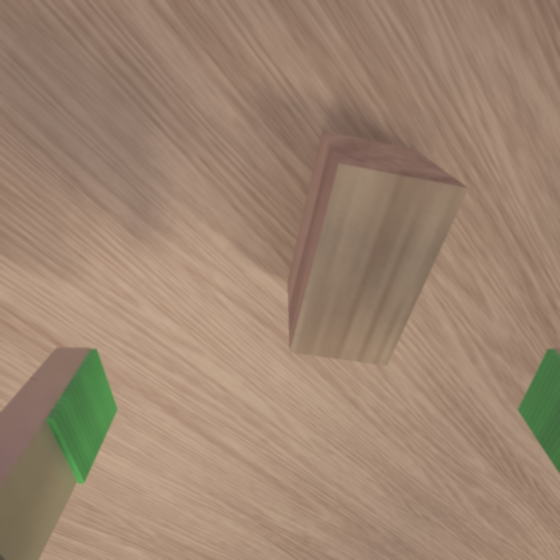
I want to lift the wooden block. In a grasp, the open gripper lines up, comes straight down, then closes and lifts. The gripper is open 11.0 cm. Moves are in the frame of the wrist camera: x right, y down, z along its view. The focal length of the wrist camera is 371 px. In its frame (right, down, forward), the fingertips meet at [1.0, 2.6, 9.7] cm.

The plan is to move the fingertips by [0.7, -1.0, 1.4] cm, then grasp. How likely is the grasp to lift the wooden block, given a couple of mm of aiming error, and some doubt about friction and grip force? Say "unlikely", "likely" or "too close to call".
likely
